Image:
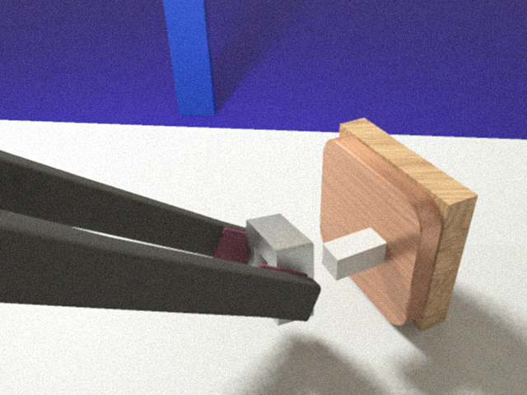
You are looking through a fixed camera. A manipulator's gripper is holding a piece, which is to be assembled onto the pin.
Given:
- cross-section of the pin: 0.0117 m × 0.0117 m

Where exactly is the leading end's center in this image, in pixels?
(296, 262)

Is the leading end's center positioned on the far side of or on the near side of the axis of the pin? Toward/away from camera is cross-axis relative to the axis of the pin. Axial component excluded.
Far side

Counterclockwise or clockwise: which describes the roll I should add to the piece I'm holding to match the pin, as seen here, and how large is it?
Clockwise, 12.7°.

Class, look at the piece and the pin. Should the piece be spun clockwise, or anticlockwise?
clockwise

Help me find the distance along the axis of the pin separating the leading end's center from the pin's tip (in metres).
0.0135 m

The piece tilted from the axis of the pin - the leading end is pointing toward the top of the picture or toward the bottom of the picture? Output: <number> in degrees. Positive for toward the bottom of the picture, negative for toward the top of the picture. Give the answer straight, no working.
5.6

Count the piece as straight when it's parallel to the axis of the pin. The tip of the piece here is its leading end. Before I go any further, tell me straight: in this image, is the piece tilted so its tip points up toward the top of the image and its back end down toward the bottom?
No

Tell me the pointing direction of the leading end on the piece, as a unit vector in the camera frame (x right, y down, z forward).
[0.93, -0.16, 0.34]

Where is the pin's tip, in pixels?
(329, 262)
